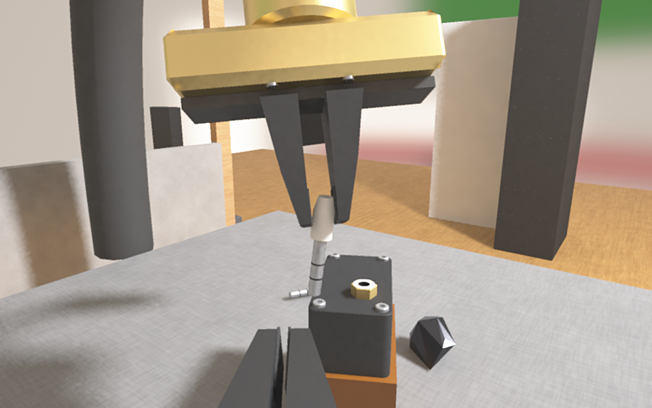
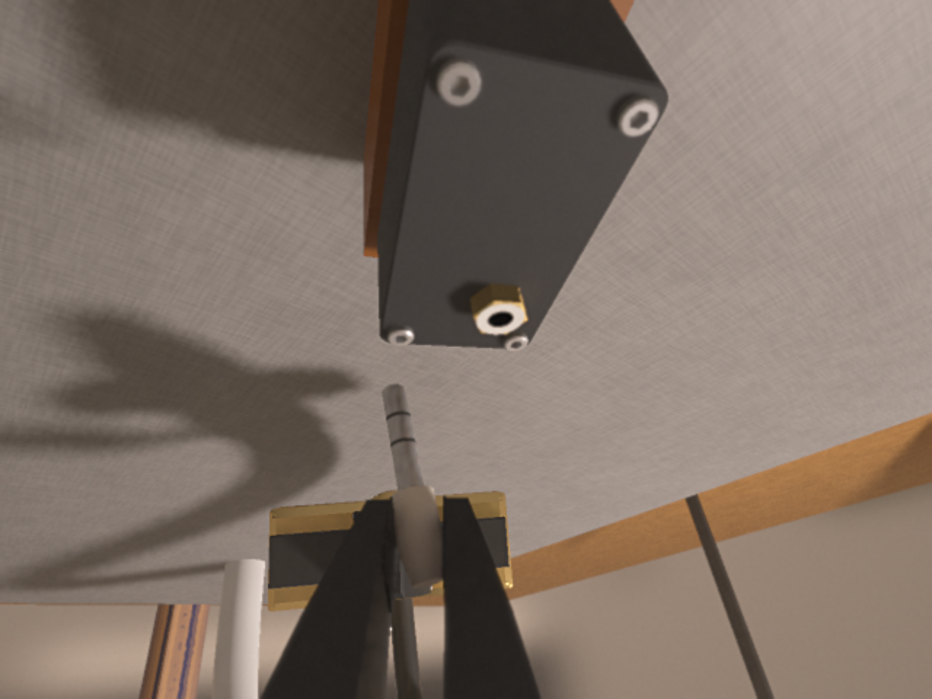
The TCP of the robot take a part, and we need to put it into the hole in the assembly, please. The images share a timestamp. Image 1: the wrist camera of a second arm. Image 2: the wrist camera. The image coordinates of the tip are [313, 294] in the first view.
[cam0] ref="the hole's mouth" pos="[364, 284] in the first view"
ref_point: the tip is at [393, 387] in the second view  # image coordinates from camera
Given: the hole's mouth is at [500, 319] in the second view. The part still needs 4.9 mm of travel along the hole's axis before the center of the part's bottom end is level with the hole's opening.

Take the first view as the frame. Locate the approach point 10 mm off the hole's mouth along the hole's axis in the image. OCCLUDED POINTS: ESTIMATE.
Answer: [364, 267]

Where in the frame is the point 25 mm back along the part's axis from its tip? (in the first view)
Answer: [319, 247]

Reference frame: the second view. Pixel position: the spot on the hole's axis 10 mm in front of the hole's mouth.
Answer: [506, 352]

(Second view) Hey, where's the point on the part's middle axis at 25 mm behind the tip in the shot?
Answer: [408, 474]

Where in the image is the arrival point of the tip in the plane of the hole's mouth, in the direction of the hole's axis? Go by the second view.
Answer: [392, 372]

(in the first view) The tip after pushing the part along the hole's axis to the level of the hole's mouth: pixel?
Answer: [313, 303]

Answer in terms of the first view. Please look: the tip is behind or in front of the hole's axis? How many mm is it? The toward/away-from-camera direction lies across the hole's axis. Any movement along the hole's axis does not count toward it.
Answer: in front, 23.7 mm

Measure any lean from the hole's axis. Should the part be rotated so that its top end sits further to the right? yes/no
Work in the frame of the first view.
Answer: no

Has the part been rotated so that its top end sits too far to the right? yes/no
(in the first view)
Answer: yes

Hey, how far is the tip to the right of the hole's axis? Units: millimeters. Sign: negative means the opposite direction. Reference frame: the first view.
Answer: -26.0

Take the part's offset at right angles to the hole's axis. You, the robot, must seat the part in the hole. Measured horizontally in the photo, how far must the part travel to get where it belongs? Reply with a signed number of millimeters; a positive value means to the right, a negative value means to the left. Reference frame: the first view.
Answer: +26.0 mm
